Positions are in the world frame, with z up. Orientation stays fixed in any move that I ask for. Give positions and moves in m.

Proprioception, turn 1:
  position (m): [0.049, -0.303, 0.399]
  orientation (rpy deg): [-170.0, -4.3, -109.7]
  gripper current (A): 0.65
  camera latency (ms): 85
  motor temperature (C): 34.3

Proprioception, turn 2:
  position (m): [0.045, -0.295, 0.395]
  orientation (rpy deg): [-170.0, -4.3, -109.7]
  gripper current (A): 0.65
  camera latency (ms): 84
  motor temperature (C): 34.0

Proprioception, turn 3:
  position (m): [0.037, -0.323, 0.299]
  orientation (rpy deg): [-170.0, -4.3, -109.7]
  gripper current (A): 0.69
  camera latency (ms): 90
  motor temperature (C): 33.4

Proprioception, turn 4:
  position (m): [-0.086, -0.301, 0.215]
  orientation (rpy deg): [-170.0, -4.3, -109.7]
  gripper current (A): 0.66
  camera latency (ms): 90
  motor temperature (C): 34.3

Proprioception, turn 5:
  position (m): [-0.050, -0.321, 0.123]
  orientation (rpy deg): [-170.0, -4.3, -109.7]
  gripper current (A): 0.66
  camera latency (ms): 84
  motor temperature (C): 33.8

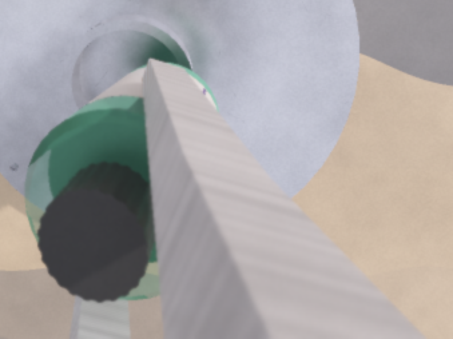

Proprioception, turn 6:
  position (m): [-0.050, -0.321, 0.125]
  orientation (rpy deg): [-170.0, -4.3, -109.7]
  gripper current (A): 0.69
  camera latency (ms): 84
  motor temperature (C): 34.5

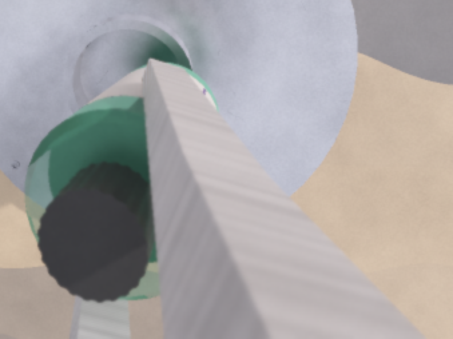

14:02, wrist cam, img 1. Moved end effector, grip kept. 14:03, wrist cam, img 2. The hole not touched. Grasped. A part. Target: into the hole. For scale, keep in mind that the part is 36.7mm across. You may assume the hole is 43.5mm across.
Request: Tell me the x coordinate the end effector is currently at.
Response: -0.050

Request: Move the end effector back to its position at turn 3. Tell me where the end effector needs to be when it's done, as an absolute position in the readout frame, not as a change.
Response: [0.037, -0.323, 0.299]

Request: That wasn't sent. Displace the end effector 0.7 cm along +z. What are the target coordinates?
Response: [-0.050, -0.321, 0.132]
